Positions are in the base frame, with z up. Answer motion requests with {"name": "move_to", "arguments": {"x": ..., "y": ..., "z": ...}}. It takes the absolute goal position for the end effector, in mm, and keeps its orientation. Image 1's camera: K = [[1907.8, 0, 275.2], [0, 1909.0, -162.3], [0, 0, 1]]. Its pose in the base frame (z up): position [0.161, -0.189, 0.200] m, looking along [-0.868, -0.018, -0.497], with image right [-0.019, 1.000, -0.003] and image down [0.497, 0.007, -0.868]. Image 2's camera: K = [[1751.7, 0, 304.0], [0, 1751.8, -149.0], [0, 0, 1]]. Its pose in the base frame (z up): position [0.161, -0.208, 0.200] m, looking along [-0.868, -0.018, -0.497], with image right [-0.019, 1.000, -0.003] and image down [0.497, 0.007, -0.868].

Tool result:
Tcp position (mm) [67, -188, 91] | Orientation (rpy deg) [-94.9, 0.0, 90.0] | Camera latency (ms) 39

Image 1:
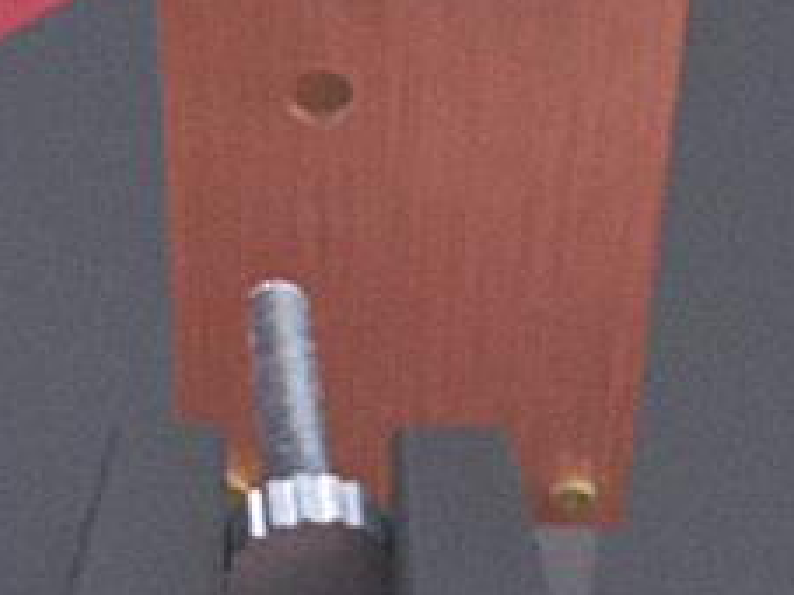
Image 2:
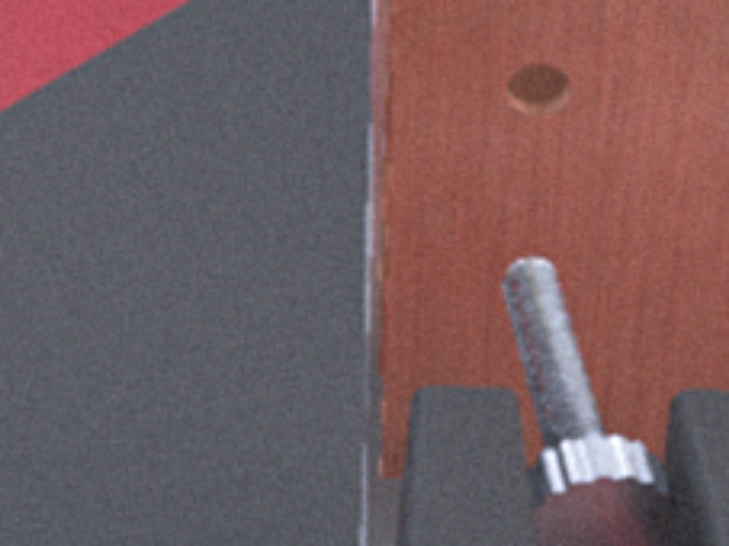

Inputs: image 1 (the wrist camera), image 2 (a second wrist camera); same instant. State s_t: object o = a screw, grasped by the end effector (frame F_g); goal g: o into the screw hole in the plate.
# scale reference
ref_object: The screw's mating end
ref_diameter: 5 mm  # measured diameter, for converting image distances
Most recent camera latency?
39 ms
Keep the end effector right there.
{"name": "move_to", "arguments": {"x": 67, "y": -188, "z": 91}}
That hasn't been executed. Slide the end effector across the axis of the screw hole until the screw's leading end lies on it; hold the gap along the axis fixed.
{"name": "move_to", "arguments": {"x": 67, "y": -184, "z": 90}}
